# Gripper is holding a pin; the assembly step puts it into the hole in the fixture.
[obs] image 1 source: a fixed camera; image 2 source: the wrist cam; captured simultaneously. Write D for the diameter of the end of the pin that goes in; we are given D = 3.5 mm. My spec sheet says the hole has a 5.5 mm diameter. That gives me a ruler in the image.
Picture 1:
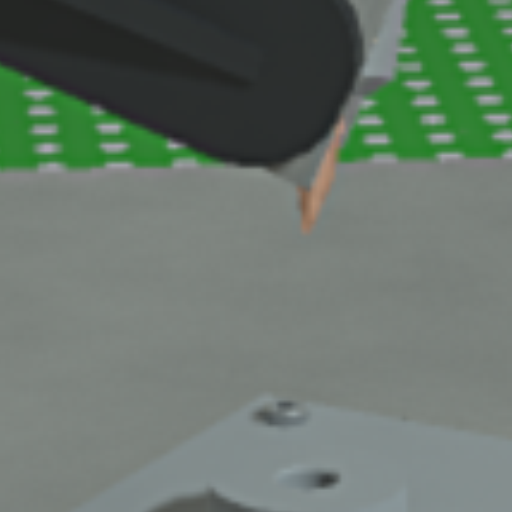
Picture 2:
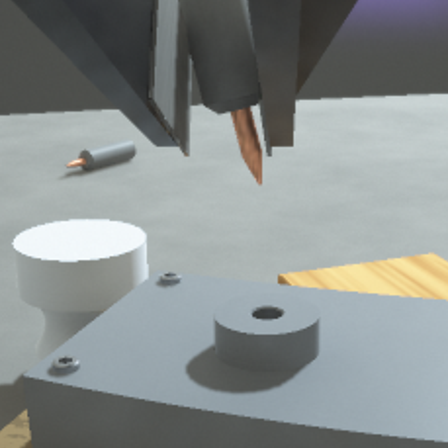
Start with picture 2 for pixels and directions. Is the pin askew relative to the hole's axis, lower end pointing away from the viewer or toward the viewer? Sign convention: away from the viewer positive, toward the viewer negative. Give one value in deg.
-7

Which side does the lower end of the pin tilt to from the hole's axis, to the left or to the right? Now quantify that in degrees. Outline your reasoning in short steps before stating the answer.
Lower end at [260, 184]
20 mm back along its center line: [229, 68]
If it were straight, that would be at [259, 65]
The difference has a component of 30.1 px to the left
At about 6.08 px/mm, that's 30.1 / 6.08 = 5.0 mm
Its top leans asin(5.0 / 20) = 14° that way, so its lower end points to the right
=> 14° right
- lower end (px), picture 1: [306, 234]
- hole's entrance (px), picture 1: [307, 477]
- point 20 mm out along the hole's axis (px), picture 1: [306, 271]
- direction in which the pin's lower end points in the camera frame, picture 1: [-0.16, 0.96, 0.21]
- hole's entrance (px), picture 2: [267, 312]
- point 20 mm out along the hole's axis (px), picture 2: [266, 203]
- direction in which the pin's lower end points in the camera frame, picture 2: [0.25, 0.97, 0.08]
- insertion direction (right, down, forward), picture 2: [-0.01, 0.98, 0.19]
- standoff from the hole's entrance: 23.3 mm
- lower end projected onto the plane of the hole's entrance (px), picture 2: [261, 313]
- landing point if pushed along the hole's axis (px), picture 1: [307, 474]
